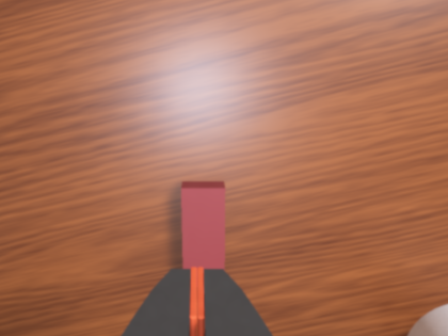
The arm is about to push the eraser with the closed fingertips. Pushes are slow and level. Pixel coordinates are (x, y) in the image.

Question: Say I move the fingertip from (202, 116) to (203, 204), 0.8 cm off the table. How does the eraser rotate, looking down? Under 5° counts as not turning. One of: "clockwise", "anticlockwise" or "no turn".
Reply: no turn
